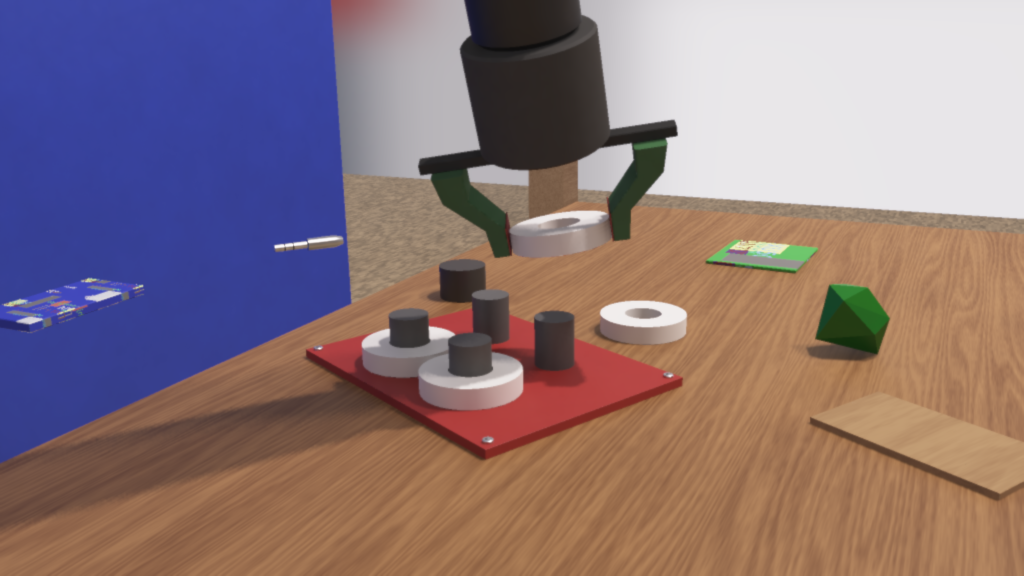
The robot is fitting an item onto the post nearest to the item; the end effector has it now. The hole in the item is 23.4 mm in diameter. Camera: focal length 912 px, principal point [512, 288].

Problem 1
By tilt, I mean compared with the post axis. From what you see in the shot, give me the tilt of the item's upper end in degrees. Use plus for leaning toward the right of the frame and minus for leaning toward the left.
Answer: -8.2°
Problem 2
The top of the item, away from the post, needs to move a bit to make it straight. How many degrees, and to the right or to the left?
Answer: 8.2° to the right
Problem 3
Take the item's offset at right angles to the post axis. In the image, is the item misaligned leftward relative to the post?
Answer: No
